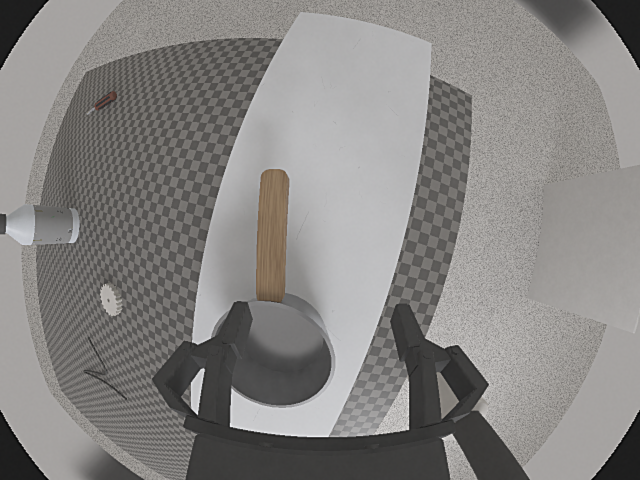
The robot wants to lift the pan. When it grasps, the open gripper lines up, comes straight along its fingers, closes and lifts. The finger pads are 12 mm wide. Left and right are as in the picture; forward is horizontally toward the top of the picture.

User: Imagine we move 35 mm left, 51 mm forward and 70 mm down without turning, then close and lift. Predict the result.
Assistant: It swings in the fingers, since they grip too far from its center of mass.

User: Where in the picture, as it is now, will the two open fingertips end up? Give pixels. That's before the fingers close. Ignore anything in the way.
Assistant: [235, 223] and [325, 224]

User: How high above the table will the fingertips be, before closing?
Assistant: 44 mm

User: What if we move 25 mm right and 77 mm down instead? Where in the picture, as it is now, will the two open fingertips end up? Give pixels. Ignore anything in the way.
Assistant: [306, 282] and [393, 282]

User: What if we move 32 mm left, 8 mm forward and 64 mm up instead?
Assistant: [116, 332] and [345, 372]
